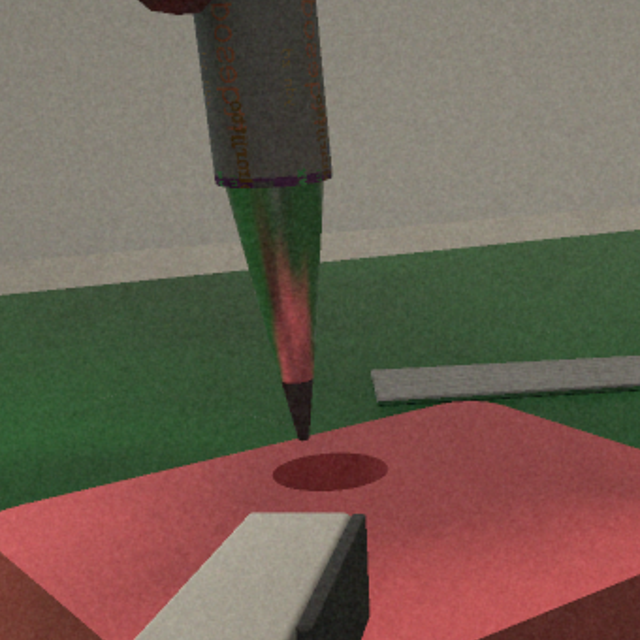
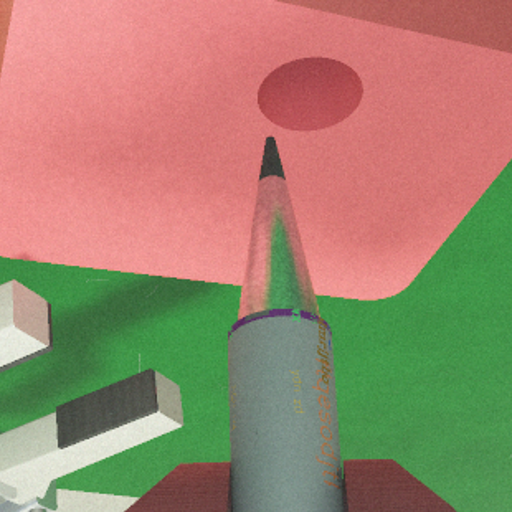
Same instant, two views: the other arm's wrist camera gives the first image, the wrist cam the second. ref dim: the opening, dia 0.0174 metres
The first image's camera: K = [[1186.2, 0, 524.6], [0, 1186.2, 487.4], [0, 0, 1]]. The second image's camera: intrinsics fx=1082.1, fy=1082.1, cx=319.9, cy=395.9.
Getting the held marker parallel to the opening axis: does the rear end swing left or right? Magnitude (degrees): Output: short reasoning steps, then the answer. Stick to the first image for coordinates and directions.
Leading end at (303, 439)
50 mm back along its center line: (262, 70)
If it were straight, that would be at (275, 70)
The difference has a component of 12.8 px left
At about 7.95 px/mm, that's 12.8 / 7.95 = 1.6 mm
Its rear end leans asin(1.6 / 50) = 2° that way, so its leading end points right
Answer: 2 deg right
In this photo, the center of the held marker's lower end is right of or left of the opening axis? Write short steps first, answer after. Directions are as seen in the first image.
Leading end at (303, 439), opening at (330, 471)
Gap along the axis ≈ 7.4 mm
Pushed straight in, it lands at (307, 487)
Its miss has a component of 24.3 px left
Scale that way ≈ 6.83 px/mm
Offset = 24.3 / 6.83 = 3.6 mm
Answer: Left
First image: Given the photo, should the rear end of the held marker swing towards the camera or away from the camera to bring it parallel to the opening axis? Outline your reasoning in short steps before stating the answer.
If it were straight, the held marker would be seen about 72° from end-on
It's seen about 71° from end-on
Its rear end leans 72 - 71 = 1° towards the camera, so its leading end points away from the camera
Answer: Away
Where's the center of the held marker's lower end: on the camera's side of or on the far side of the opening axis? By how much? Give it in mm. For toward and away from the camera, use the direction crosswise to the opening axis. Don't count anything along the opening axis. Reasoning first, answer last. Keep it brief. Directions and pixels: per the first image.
The first image: leading end at (303, 439), opening at (330, 471)
The second image: leading end at (270, 139), opening at (310, 95)
Let g be the gap along the axis, d the offset away from the first image's camera, and s the offset to the right in the first image
s ≈ -3.6 mm
In the first image it looks 4.8 mm out along the axis: 0.94 g + 0.33 d = 4.8
In the second image it looks -7.3 mm across the axis (right is positive): 0.83 d + 0.55 s = -7.3
Solving: g = 7.4 mm, d = -6.4 mm
Answer: 6.4 mm to the camera's side
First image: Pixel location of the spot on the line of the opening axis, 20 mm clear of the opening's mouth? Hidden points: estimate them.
(321, 341)
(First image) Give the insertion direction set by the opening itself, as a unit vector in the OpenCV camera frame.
[0.01, 0.94, 0.35]
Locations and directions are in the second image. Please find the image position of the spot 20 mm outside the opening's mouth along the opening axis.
(323, 194)
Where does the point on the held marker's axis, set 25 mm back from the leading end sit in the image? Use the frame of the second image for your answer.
(276, 269)
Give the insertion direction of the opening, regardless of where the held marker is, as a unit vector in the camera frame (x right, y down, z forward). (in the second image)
[-0.10, -0.89, 0.44]
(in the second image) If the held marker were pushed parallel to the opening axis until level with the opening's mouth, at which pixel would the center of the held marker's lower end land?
(266, 104)
